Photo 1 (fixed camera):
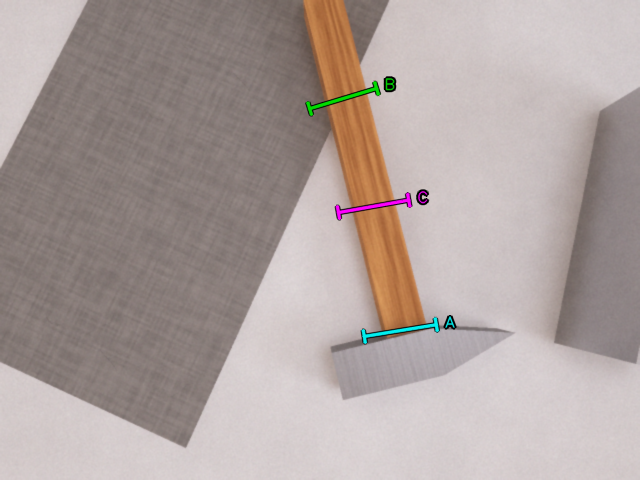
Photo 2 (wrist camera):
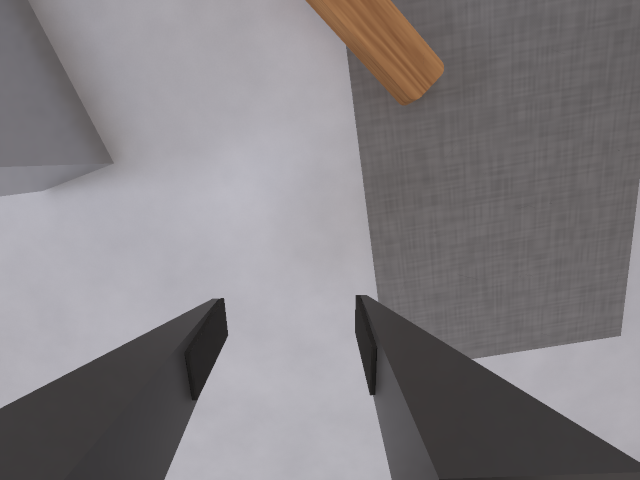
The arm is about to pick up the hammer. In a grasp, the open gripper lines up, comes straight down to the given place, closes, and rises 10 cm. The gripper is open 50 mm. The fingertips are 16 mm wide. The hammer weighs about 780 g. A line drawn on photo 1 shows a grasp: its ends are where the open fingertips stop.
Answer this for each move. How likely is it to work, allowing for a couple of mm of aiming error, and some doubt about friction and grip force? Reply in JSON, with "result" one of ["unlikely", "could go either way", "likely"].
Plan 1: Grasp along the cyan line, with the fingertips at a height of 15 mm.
{"result": "unlikely"}
